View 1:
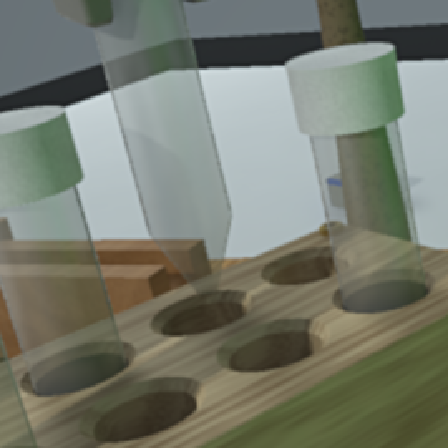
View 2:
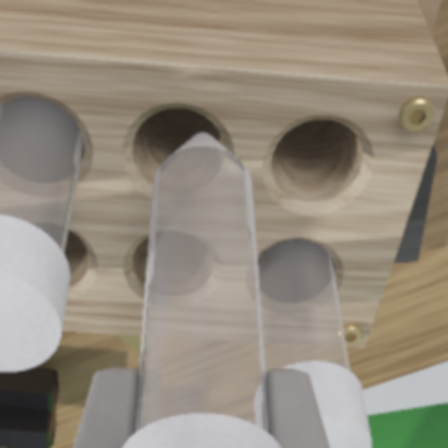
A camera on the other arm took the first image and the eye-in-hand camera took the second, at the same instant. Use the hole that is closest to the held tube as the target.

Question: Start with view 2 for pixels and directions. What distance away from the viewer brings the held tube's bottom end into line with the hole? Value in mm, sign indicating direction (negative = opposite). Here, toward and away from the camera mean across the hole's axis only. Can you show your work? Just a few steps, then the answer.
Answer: View 2: tip at (202, 143), hole at (178, 157)
View 1: tip at (207, 290), hole at (202, 312)
Let g be the gap along the axis, d the offset away from view 2's camera, and s the offset to the right in view 2
s ≈ 4.8 mm
In view 2 it looks -2.9 mm out along the axis: 0.52 g + 0.86 d - 0.02 s = -2.9
In view 1 it looks 4.4 mm out along the axis: 0.93 g - 0.33 d + 0.17 s = 4.4
Solving: g = 2.2 mm, d = -4.6 mm
Final answer: 4.6
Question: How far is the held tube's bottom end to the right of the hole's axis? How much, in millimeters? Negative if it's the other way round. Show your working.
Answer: Tip at (202, 143), hole at (178, 157)
Gap along the axis ≈ 2.3 mm
Pushed straight in, it lands at (202, 137)
Its miss has a component of 23.9 px to the right
Scale that way ≈ 4.94 px/mm
Offset = 23.9 / 4.94 = 4.8 mm
Final answer: 4.8
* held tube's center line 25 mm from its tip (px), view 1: (181, 187)
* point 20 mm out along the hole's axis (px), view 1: (181, 228)
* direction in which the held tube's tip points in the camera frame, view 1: [0.14, 0.93, 0.34]
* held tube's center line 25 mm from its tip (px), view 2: (202, 219)
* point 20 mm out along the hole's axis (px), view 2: (176, 216)
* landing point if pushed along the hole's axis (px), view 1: (210, 299)
